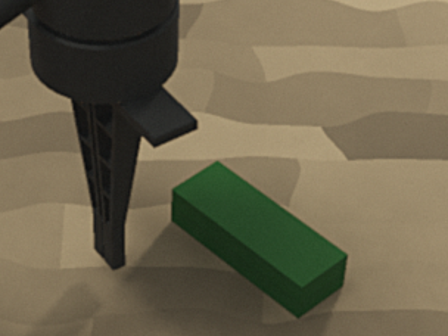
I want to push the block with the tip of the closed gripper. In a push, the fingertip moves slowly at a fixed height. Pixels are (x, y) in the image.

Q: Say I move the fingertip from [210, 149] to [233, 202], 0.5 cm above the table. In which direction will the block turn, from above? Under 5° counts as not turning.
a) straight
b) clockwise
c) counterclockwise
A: c
